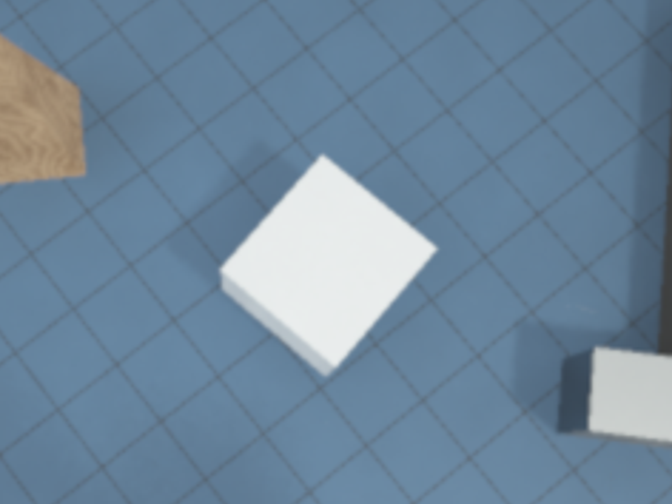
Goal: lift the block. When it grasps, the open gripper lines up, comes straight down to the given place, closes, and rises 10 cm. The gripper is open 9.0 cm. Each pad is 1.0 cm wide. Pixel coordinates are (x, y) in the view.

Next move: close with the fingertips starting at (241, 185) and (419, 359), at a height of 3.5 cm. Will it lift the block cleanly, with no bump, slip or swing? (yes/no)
no
